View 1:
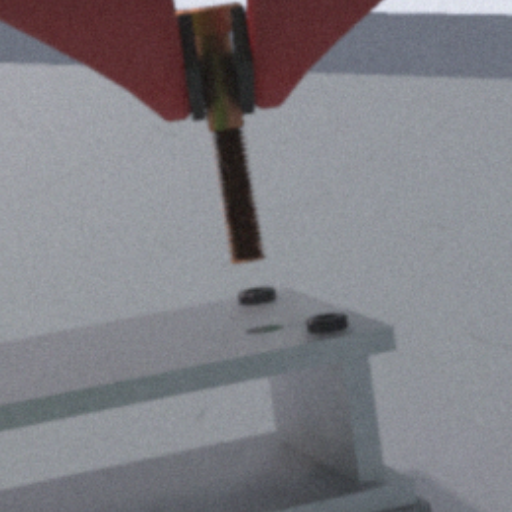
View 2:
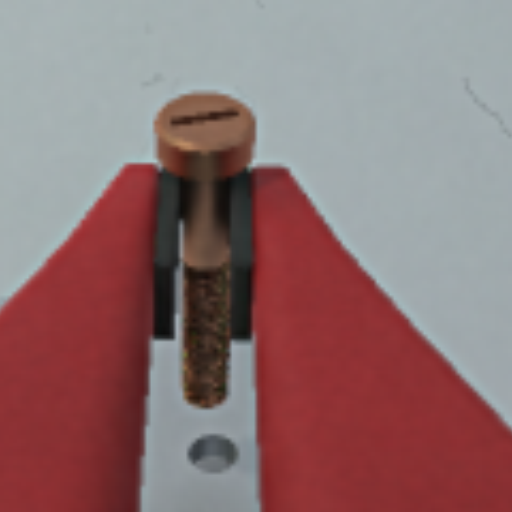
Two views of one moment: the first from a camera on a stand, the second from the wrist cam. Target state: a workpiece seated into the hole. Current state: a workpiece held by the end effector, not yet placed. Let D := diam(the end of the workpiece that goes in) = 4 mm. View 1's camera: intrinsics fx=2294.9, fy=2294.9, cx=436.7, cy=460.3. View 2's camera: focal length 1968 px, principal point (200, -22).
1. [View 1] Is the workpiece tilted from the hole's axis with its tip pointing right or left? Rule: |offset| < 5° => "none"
none
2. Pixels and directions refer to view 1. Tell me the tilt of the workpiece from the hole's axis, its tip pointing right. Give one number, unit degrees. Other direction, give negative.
1
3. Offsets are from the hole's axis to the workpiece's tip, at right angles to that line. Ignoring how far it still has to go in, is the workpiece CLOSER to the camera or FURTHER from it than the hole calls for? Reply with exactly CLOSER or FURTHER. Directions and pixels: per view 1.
CLOSER
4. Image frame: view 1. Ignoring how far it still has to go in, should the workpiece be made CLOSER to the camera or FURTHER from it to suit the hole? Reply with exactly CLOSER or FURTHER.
FURTHER
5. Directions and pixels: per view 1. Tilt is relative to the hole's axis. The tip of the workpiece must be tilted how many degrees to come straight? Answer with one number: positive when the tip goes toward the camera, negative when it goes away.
-3°
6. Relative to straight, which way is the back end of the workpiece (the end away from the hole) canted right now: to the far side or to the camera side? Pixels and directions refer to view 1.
Far side
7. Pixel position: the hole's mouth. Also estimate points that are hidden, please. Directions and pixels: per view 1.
(264, 329)
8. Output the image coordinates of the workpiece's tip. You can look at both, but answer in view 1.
(248, 260)
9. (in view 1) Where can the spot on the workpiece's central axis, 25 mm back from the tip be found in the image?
(210, 28)
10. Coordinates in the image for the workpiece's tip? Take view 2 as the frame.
(205, 393)
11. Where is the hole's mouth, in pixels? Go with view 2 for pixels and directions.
(213, 453)
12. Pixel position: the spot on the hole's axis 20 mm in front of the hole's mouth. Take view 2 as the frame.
(216, 275)
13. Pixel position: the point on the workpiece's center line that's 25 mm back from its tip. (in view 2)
(204, 142)
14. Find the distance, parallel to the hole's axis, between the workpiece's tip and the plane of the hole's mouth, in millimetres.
7.9 mm
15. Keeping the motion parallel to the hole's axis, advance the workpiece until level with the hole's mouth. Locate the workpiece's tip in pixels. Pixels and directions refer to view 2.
(204, 460)
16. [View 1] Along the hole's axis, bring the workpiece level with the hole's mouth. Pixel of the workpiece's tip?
(258, 331)
